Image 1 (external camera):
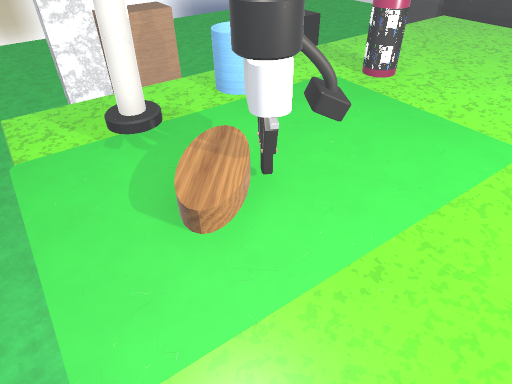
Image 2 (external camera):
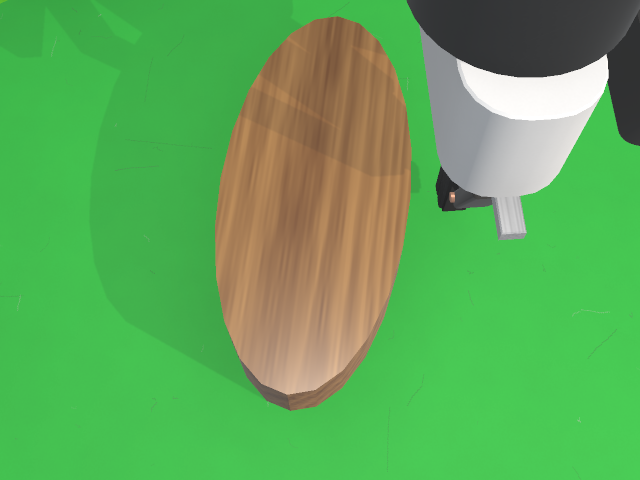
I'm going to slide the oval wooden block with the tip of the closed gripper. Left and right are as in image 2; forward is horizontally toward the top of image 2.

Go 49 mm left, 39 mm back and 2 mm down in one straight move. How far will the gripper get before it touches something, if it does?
About 19 mm
